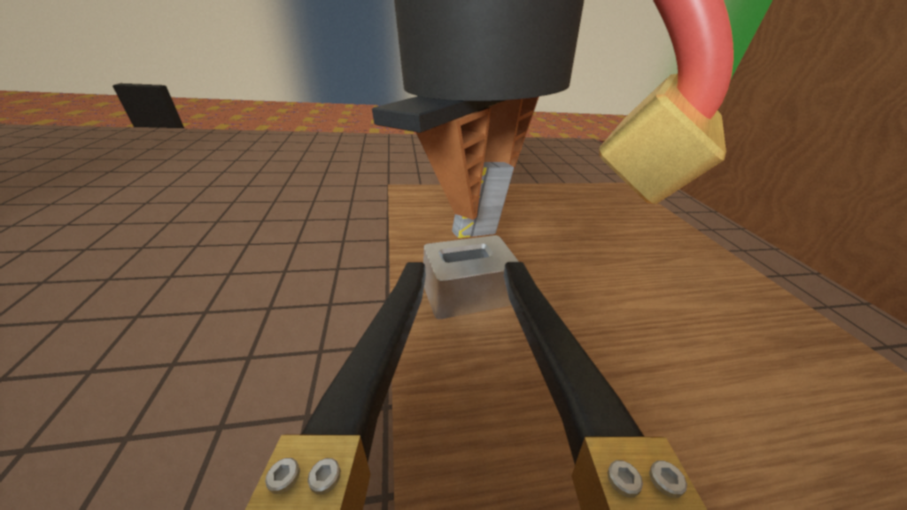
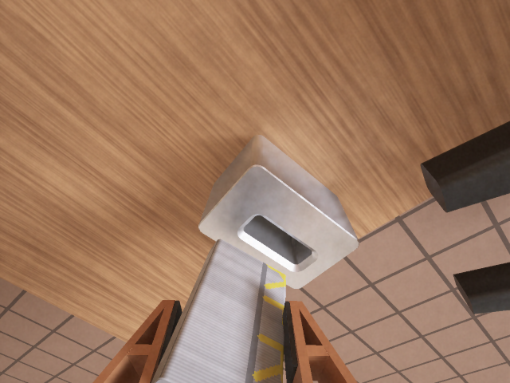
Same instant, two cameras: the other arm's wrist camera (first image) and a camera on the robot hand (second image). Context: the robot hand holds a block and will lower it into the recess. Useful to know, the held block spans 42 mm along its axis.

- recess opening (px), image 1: (465, 252)
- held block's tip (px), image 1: (474, 232)
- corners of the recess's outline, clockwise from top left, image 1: (441, 251), (484, 245), (490, 254), (445, 261)
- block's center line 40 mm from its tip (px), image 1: (489, 168)
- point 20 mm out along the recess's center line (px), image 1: (469, 224)
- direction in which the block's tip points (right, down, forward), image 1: [-0.17, 0.82, 0.54]
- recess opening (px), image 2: (278, 245)
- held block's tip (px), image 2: (247, 264)
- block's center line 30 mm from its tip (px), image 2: (227, 353)
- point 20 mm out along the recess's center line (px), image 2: (282, 290)
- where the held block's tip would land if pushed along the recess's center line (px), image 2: (248, 247)
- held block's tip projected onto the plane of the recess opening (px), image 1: (472, 243)
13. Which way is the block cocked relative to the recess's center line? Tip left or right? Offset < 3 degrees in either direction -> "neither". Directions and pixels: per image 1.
left
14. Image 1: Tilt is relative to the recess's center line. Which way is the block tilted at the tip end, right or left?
Left
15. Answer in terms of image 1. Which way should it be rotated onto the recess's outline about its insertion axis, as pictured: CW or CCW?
CW
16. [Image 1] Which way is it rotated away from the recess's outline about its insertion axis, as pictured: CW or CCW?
CCW
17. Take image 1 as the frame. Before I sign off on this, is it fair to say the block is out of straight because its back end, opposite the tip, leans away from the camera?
Yes
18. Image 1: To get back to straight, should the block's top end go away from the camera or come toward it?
Toward
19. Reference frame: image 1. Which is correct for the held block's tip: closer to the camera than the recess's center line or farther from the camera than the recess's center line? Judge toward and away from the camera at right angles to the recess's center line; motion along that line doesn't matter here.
farther
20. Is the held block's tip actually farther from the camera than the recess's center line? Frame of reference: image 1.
yes
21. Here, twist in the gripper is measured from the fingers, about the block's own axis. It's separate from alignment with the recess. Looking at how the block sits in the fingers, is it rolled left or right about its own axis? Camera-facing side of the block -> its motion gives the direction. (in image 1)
left
